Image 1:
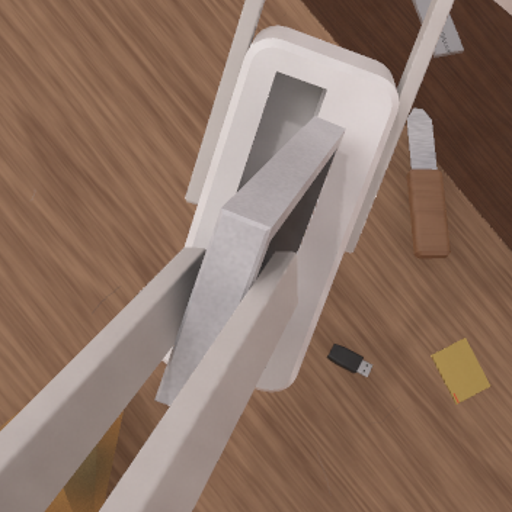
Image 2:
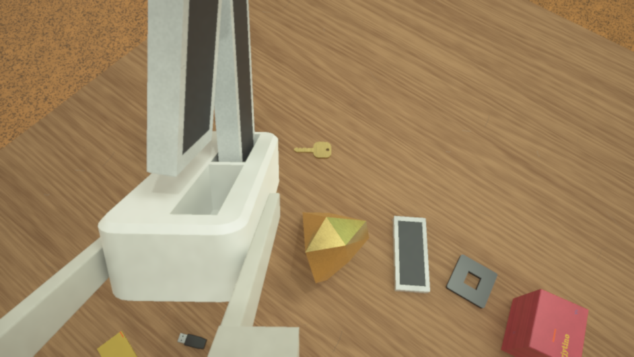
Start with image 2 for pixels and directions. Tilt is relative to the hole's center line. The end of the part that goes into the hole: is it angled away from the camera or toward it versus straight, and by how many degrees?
Away from the camera, 4°
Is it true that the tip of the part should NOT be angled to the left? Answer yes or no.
yes
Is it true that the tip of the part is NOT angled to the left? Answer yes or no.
no
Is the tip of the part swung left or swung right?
It's swung left.
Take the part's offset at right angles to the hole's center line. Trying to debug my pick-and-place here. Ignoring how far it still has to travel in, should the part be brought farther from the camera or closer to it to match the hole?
Closer
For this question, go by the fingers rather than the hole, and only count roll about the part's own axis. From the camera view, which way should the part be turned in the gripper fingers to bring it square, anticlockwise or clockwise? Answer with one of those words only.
anticlockwise
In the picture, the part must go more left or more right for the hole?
More right
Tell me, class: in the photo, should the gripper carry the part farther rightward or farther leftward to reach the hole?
It should carry it farther rightward.
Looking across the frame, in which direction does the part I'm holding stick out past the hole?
To the left.
